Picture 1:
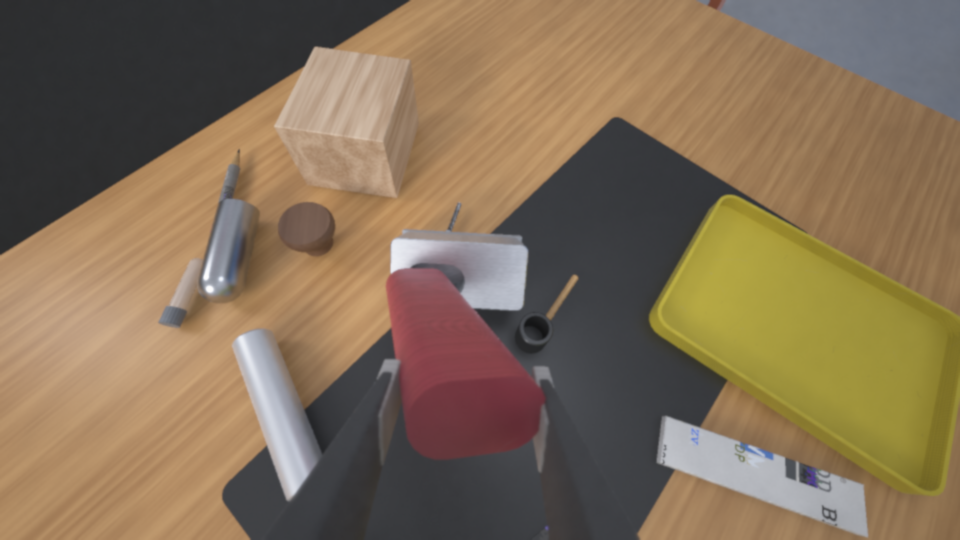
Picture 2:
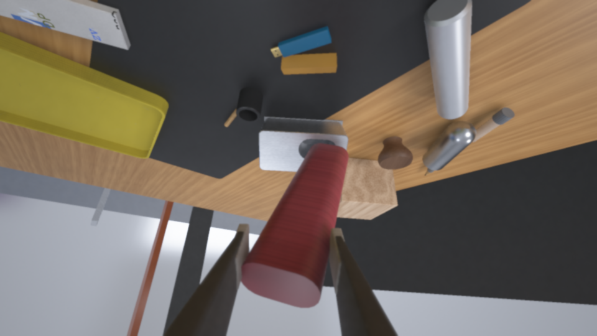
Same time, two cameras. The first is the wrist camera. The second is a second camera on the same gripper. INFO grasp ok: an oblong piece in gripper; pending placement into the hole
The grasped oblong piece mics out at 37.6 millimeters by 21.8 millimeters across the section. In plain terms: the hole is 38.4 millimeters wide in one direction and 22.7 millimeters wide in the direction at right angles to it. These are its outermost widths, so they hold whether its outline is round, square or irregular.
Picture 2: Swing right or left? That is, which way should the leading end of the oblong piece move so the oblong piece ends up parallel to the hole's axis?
Left
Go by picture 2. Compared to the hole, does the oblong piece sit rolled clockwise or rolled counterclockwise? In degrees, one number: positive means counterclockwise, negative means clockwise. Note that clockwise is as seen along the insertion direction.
0
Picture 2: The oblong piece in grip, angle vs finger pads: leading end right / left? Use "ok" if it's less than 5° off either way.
Right
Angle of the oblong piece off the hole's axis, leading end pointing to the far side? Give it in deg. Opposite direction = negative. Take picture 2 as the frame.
4
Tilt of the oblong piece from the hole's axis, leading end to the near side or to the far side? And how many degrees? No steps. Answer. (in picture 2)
4° to the far side
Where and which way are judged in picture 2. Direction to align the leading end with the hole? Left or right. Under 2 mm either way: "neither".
Left
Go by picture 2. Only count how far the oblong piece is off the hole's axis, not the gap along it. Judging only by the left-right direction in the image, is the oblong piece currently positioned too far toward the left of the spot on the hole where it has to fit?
No
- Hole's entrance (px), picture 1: (434, 281)
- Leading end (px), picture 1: (417, 285)
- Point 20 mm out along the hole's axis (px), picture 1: (431, 288)
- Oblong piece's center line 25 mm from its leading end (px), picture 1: (422, 296)
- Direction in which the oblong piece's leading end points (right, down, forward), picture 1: [-0.27, -0.20, 0.94]
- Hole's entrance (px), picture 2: (317, 150)
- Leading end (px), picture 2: (328, 155)
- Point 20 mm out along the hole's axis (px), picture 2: (319, 158)
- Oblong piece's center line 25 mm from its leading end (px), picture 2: (324, 166)
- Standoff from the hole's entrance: 12.3 mm
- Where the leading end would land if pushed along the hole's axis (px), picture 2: (327, 150)
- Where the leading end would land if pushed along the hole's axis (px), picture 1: (420, 281)
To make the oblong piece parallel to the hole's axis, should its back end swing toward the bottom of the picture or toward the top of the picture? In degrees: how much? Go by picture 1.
1° up
